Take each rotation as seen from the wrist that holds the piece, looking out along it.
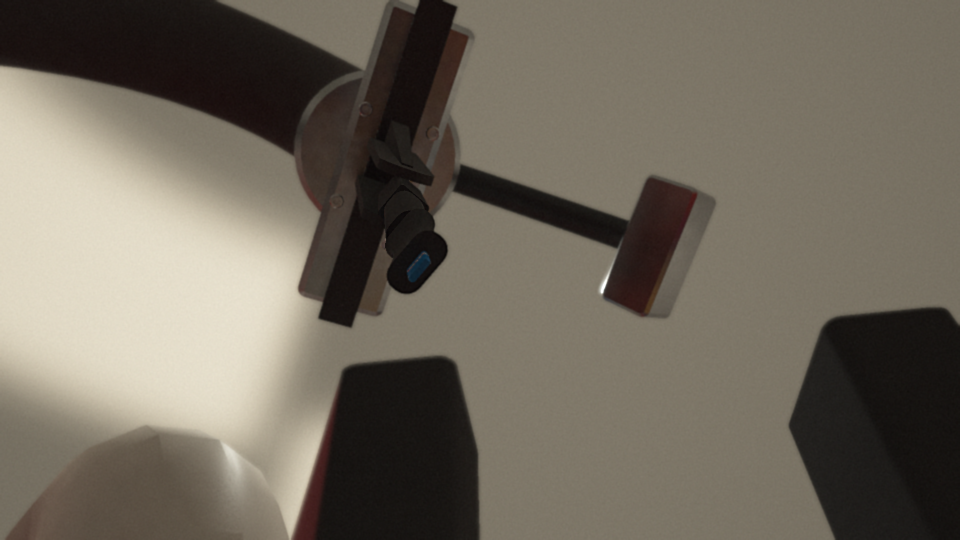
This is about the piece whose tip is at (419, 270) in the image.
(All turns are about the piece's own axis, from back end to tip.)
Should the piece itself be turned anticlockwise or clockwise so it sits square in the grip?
clockwise
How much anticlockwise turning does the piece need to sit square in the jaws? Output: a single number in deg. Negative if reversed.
-21.7
